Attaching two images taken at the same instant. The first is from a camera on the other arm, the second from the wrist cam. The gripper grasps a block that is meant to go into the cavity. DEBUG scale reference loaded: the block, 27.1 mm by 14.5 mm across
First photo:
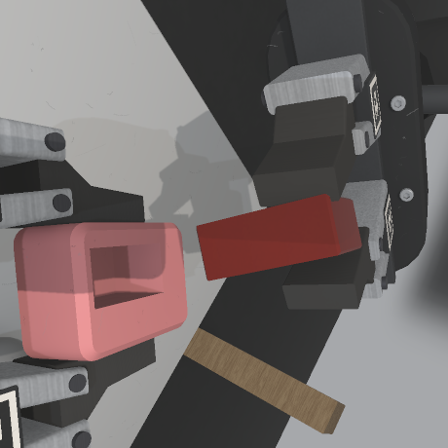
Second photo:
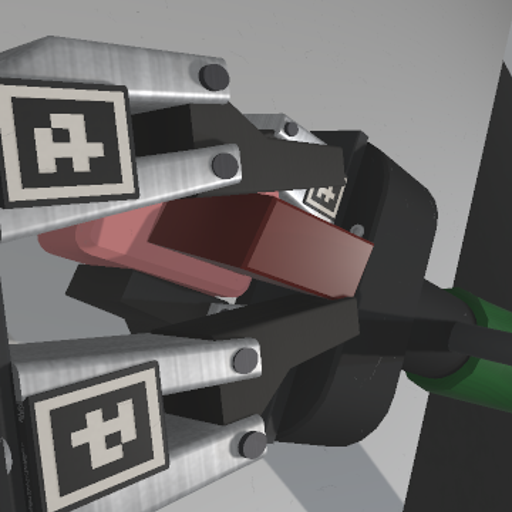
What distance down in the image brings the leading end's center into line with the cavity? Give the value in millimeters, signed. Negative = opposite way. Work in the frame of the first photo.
5.3
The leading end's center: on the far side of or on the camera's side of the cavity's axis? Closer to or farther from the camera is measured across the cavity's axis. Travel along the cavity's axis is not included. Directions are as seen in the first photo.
Far side
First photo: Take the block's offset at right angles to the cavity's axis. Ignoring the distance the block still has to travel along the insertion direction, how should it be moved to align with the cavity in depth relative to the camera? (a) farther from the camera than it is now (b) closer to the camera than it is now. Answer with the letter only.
b
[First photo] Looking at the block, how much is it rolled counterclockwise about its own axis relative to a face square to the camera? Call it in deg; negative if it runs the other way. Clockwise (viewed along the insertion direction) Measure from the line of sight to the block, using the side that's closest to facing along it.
-2
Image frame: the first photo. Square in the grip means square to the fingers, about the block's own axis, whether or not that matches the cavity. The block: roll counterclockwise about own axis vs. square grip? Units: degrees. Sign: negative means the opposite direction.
-28
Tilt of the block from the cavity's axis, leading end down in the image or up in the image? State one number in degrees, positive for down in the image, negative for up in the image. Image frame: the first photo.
9
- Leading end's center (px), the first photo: (225, 250)
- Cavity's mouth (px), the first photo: (130, 272)
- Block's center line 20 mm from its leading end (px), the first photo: (289, 236)
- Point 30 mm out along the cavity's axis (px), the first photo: (226, 269)
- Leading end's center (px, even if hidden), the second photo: (218, 232)
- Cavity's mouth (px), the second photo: (209, 232)
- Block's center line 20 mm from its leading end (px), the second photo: (268, 244)
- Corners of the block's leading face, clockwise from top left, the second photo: (178, 183), (275, 225), (253, 275), (150, 239)
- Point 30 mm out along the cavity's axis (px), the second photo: (281, 230)
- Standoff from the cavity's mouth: 23.9 mm
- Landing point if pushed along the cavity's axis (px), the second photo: (160, 233)
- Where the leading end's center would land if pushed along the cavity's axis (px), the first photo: (155, 253)
